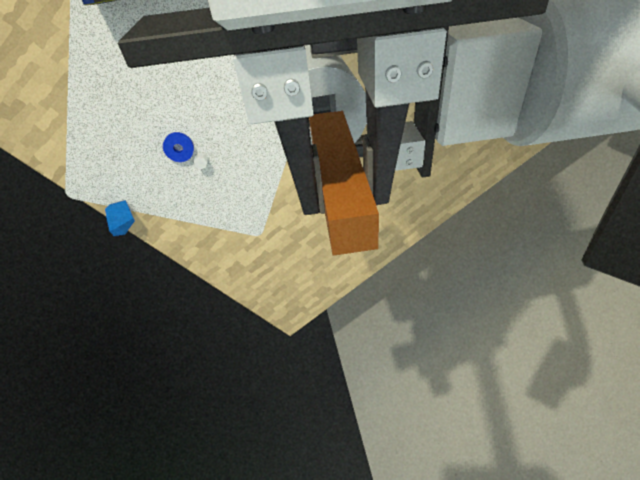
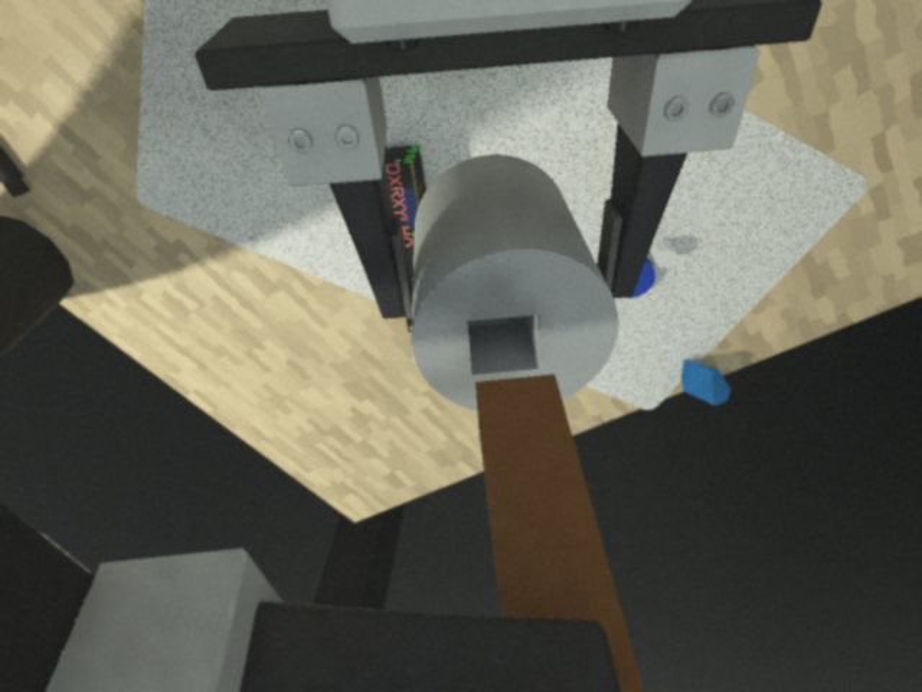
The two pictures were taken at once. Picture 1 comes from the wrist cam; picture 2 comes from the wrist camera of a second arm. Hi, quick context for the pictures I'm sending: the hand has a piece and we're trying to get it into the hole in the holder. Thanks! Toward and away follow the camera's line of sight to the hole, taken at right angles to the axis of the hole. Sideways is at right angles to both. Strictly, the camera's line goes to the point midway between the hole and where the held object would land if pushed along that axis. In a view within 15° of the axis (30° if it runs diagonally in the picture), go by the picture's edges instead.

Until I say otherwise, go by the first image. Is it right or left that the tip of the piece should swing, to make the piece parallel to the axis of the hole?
left

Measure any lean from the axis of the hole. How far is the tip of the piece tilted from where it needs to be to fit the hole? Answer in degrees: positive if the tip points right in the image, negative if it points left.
+4°

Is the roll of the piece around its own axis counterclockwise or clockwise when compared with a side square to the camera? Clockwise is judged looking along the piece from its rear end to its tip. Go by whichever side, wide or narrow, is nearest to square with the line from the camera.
clockwise
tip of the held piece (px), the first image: [327, 128]
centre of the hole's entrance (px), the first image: [320, 112]
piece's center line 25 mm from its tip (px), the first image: [334, 157]
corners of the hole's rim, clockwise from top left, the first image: [302, 98], [335, 93], [337, 124], [306, 129]
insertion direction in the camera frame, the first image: [-0.19, -0.66, 0.73]
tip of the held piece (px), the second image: [515, 404]
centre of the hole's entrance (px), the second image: [504, 346]
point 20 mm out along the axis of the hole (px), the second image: [516, 409]
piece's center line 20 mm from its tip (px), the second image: [531, 491]
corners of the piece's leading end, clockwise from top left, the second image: [475, 381], [555, 373], [551, 424], [478, 431]
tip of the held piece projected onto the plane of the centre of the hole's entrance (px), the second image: [504, 346]
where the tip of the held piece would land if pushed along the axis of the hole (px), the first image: [320, 112]
